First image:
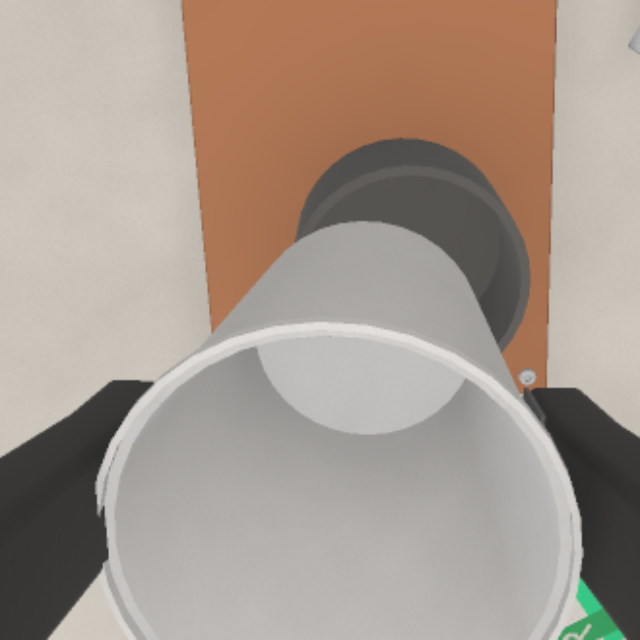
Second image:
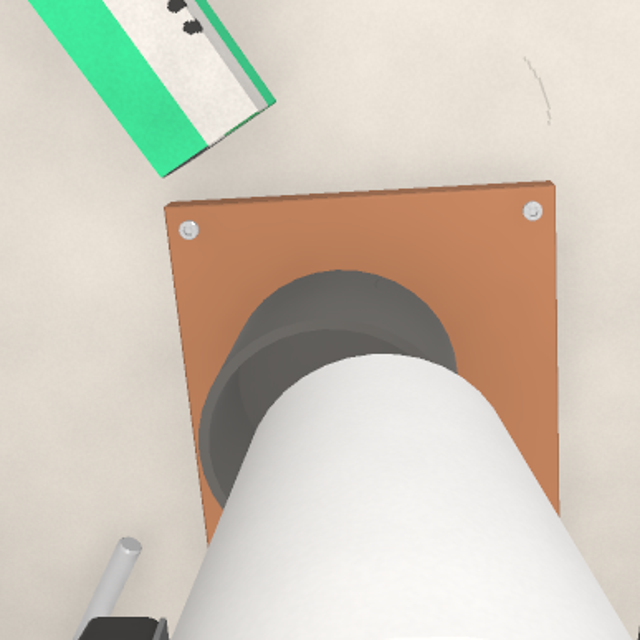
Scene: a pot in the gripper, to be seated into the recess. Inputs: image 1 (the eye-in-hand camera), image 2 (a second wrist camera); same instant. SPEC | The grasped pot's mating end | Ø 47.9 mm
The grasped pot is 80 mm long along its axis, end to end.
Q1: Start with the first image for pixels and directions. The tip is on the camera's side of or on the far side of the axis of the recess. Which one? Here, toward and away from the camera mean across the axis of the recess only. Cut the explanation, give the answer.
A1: far side
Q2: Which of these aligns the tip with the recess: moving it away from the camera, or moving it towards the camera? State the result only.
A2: towards
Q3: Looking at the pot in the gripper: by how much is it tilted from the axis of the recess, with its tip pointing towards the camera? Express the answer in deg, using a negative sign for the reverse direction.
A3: -1
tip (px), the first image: (365, 332)
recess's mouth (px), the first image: (409, 285)
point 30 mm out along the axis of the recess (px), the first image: (417, 333)
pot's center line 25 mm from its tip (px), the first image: (357, 381)
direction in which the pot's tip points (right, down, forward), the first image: [0.08, -0.31, 0.95]
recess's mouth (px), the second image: (333, 446)
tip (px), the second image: (380, 478)
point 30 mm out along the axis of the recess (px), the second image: (318, 532)
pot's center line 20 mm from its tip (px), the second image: (385, 546)
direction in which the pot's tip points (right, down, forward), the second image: [-0.07, -0.25, 0.97]
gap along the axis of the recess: 19.8 mm
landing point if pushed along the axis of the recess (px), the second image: (383, 428)
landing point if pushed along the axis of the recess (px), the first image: (363, 301)
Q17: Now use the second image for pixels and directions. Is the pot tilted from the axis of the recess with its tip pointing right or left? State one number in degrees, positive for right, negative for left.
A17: -4
